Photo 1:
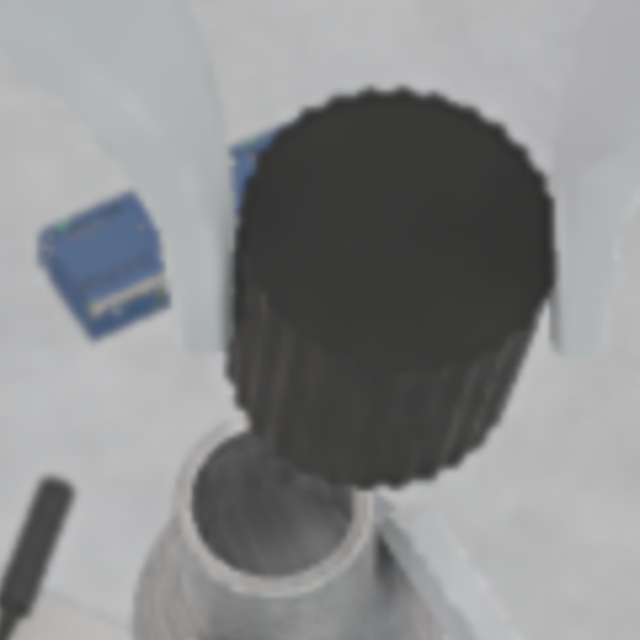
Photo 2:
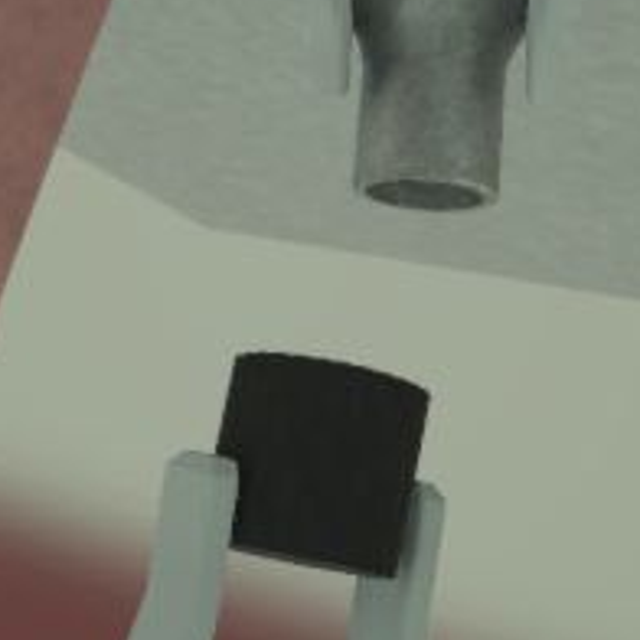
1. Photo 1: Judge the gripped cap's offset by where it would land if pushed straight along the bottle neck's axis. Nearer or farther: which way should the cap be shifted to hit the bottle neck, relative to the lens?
Nearer
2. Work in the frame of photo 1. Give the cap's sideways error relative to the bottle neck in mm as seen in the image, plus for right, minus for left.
+9.8 mm
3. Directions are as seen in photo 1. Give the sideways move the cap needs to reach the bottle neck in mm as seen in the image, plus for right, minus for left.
-9.8 mm
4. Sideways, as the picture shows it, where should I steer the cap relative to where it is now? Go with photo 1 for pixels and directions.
Further left
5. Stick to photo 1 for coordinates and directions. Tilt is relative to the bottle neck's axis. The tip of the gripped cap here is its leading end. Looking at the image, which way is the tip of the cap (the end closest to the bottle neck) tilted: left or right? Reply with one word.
left
